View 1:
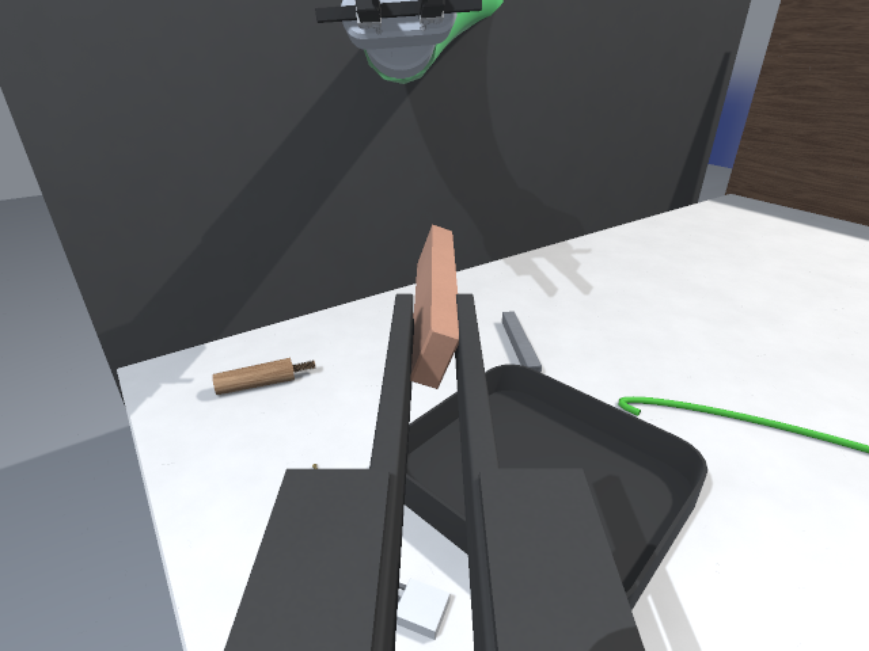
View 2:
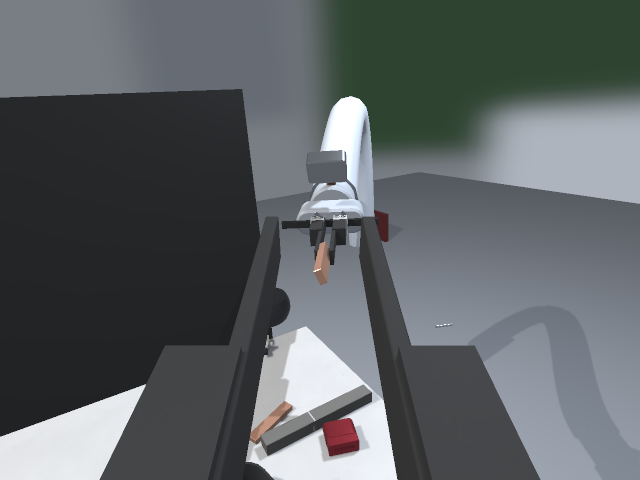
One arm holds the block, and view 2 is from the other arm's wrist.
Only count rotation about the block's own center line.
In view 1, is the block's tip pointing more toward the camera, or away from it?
away
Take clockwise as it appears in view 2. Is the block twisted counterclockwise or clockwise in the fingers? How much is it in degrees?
20° counterclockwise
